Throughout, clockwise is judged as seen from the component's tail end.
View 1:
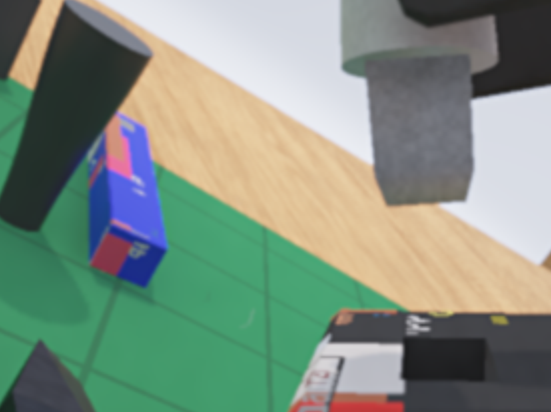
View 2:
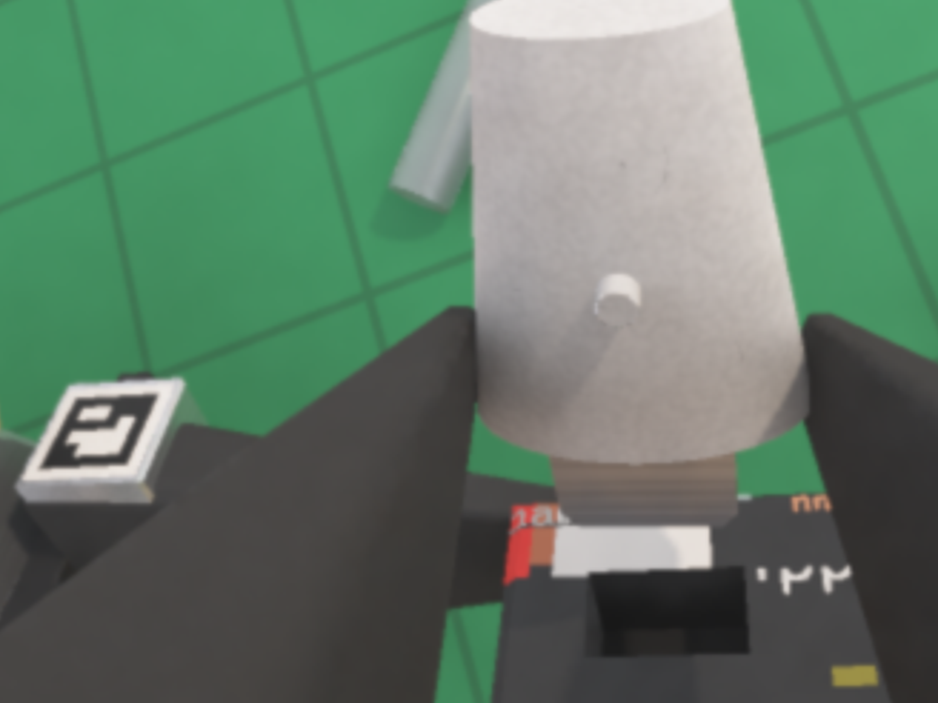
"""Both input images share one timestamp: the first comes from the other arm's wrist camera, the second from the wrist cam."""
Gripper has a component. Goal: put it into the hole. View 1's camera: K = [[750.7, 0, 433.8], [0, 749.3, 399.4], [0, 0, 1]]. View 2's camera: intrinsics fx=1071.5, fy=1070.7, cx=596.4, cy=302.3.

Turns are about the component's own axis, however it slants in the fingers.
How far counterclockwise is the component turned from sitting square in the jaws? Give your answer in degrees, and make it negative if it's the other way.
-6
